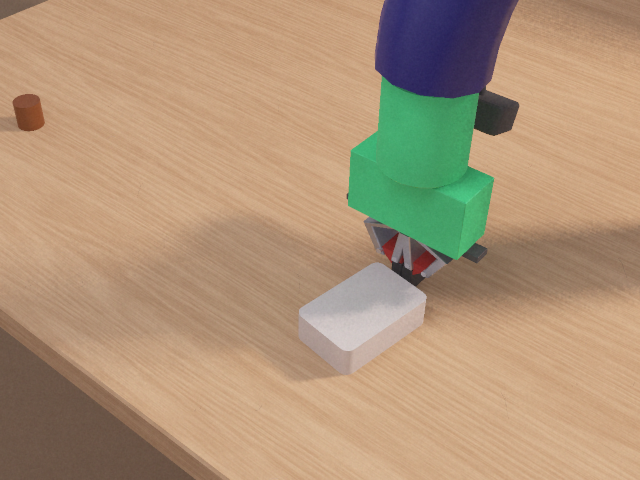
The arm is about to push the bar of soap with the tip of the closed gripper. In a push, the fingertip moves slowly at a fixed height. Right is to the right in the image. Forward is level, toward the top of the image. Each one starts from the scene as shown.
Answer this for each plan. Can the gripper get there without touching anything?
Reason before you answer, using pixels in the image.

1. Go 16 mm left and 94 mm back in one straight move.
Path of the gripper's tip: (407, 280) to (394, 369)
Height above the table: 6 mm to 6 mm
After 6 mm, a finger hits the bar of soap at (391, 270).
Answer: No.

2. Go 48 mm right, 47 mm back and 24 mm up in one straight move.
Path of the gripper's tip: (407, 280) to (480, 301)
Height above the table: 6 mm to 29 mm
Nothing is in the way.
Answer: Yes.

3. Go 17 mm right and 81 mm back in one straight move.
Path of the gripper's tip: (407, 280) to (439, 356)
Height above the table: 6 mm to 6 mm
After 10 mm, a finger hits the bar of soap at (396, 273).
Answer: No.
